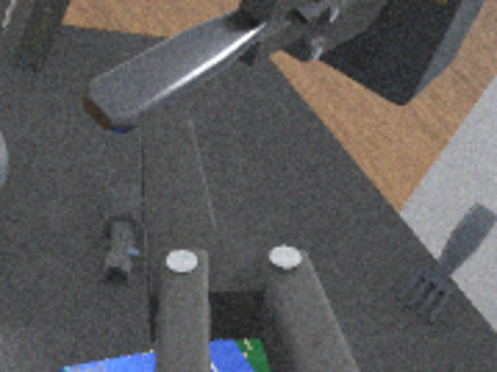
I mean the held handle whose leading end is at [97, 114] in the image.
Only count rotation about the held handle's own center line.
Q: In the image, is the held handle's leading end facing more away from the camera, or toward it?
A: Toward

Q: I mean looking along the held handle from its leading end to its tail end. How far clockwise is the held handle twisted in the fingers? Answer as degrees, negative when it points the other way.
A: 15
